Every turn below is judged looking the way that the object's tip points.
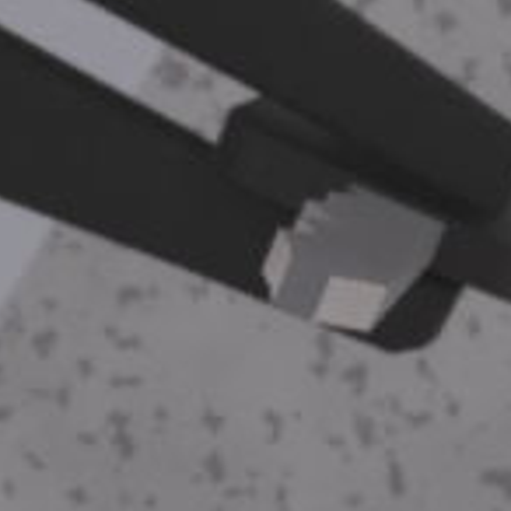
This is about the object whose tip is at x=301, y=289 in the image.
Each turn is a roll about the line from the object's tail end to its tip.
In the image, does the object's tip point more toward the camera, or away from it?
Toward
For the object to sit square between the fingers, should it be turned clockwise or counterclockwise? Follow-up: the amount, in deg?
Counterclockwise, 5°
